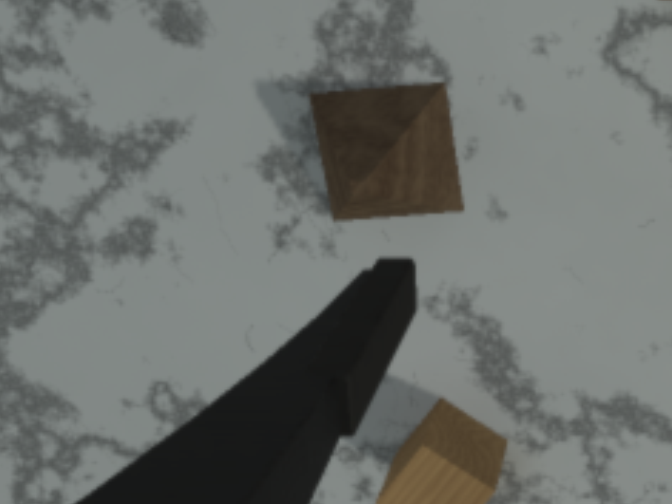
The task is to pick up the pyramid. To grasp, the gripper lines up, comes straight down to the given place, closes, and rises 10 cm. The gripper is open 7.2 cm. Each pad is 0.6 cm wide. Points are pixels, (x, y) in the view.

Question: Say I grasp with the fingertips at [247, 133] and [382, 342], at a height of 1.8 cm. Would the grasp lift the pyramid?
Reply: No
